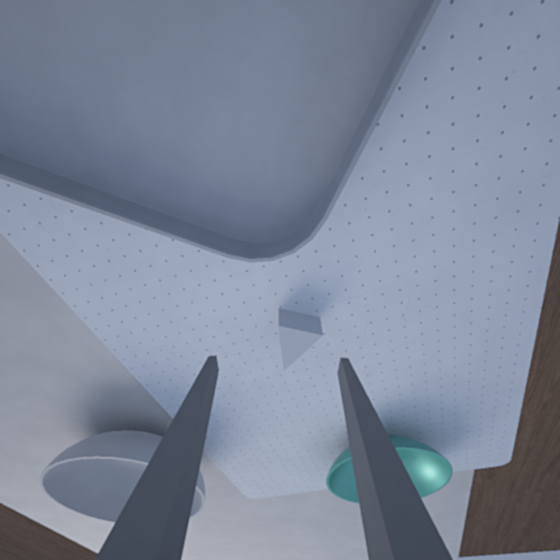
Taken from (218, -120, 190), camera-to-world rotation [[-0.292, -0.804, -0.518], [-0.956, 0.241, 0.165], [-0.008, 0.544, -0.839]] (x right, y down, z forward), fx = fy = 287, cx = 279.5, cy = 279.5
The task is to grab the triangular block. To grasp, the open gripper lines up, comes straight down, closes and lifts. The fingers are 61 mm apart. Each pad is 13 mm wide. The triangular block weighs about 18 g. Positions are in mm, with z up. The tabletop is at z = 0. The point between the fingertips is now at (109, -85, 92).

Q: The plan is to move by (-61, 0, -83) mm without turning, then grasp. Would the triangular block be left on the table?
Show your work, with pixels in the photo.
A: Open fingertips: (264, 333) and (335, 334)
Their height above the table: 8 mm
Way in: clear.
The fingers overlap it by 14 mm from their tips.
Width at the pads: 31 mm
Once gripped, the pads press on it about 20° from head-on.
Weight: about 18 g
Center of mass: (294, 335), 2 mm horizontally from the middle of where it's gripped
The pads can hold that.
Answer: No.

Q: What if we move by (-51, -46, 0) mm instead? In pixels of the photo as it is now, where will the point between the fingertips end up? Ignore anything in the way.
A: (381, 406)

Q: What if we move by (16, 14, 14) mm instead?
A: (236, 371)

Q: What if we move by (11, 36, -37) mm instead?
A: (218, 315)

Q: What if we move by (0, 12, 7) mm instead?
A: (255, 379)

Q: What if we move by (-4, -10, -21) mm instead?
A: (297, 336)

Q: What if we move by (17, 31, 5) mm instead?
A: (205, 361)

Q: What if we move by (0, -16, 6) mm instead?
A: (309, 367)
